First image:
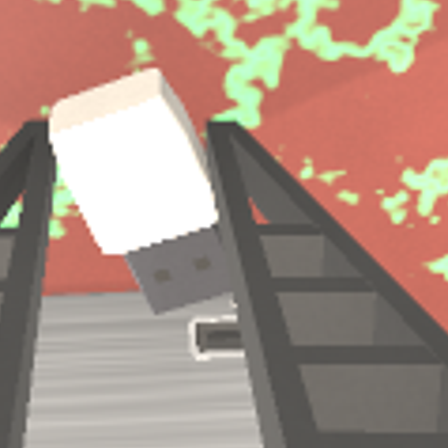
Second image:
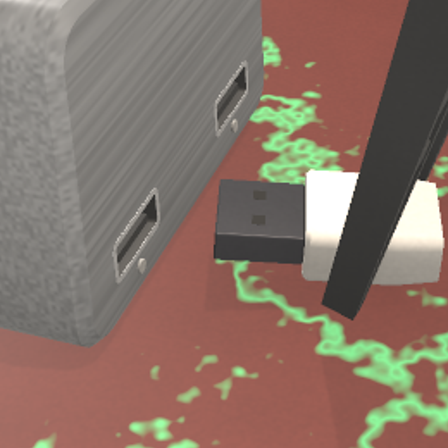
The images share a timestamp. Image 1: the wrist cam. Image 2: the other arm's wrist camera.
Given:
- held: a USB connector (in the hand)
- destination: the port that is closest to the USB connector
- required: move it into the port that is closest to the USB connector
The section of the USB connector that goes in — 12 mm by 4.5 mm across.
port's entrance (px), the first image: (243, 335)
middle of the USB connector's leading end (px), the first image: (197, 291)
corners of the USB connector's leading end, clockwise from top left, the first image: (153, 292), (241, 265), (244, 290), (154, 317)
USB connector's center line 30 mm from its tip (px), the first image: (104, 102)
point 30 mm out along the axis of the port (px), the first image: (239, 160)
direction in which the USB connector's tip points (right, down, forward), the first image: [0.40, 0.83, 0.39]
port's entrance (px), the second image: (137, 234)
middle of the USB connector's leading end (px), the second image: (216, 218)
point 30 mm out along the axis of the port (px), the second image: (349, 276)
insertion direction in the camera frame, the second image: [-0.95, -0.11, 0.29]
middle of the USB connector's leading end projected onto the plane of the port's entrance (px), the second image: (154, 206)
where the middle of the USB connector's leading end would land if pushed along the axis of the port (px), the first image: (200, 340)
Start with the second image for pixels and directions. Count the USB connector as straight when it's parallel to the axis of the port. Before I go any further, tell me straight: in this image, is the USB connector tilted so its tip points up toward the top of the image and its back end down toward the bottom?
No
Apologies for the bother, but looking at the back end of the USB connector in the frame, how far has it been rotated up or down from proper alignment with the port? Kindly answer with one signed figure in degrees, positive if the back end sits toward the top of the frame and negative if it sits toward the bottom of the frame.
+7°
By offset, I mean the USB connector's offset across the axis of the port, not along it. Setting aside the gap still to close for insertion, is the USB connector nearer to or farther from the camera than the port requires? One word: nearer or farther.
farther
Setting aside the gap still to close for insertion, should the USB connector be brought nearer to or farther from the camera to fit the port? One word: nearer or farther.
nearer
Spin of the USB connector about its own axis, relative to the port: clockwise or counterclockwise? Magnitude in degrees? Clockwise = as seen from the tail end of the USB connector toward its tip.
0 degrees
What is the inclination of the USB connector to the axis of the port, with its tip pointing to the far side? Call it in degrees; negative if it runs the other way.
-18
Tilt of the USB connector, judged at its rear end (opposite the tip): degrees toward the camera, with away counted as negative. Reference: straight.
-18°
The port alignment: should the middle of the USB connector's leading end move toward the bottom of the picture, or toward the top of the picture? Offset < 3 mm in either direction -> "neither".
down
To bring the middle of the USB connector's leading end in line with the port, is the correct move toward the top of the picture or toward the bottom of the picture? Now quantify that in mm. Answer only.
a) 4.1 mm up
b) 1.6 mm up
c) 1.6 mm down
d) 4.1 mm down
d
